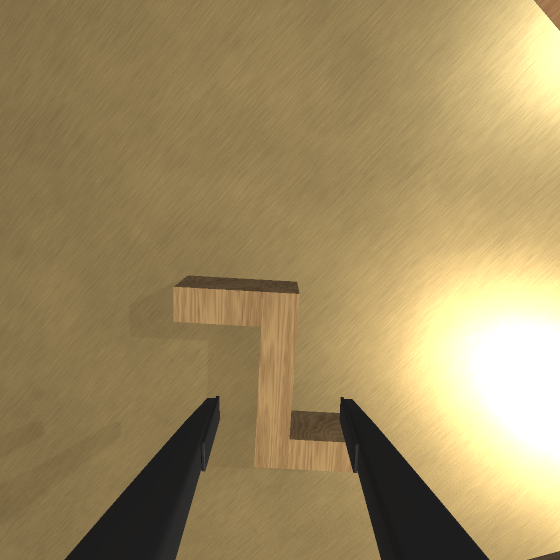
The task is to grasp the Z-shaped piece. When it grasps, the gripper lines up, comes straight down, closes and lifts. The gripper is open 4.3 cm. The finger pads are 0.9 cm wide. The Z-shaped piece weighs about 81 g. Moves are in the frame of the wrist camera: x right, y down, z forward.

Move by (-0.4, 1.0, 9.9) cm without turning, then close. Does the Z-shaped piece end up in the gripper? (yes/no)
yes

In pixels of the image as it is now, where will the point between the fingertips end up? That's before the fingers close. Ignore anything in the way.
(272, 370)

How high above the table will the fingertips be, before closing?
1.7 cm
